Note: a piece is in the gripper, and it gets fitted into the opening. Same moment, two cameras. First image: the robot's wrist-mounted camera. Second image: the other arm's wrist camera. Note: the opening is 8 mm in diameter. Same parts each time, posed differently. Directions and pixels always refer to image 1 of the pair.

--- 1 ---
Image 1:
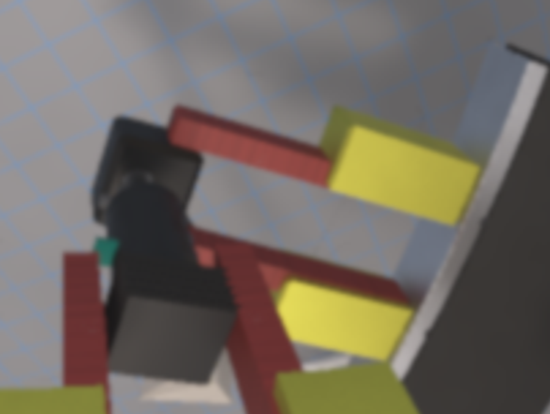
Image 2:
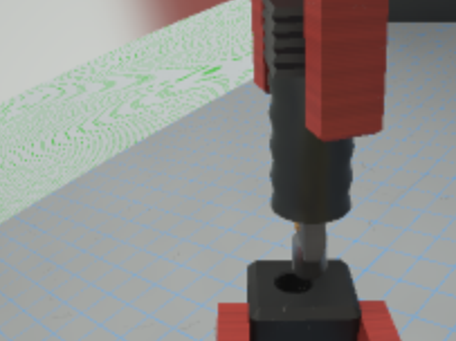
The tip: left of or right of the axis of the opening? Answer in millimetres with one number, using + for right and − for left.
-1.2
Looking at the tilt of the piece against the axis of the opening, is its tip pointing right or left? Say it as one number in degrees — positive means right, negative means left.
1
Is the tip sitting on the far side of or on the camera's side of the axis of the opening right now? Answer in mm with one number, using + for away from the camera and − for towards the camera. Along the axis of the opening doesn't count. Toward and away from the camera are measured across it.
-5.0

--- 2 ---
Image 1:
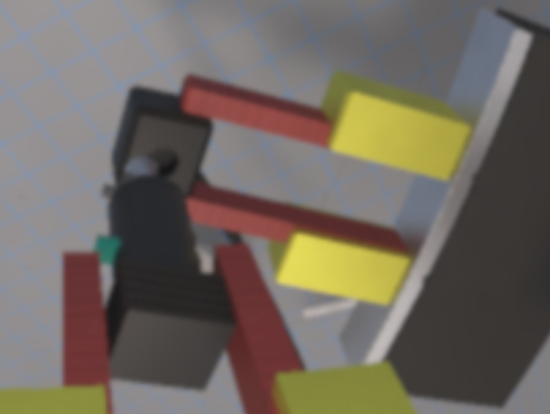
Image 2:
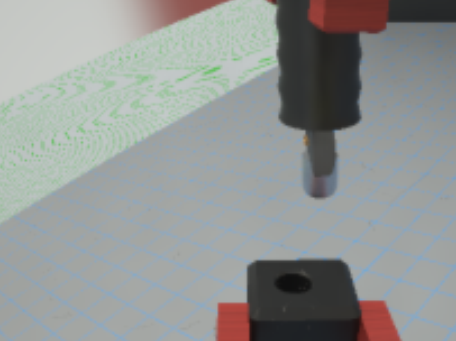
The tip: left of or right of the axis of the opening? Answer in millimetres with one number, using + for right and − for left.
-5.3
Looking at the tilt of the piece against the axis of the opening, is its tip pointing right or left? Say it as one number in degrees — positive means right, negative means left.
1
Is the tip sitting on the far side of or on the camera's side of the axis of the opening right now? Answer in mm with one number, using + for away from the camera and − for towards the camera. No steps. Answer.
-9.1
